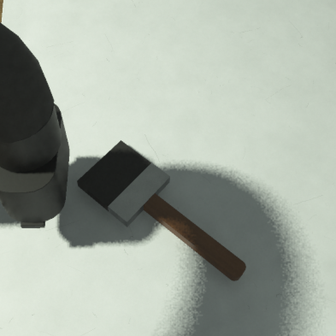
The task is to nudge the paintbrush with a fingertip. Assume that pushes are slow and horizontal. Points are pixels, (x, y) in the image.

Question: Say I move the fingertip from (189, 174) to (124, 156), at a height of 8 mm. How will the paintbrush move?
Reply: It slides, and turns counterclockwise by about 10° (seen from above).
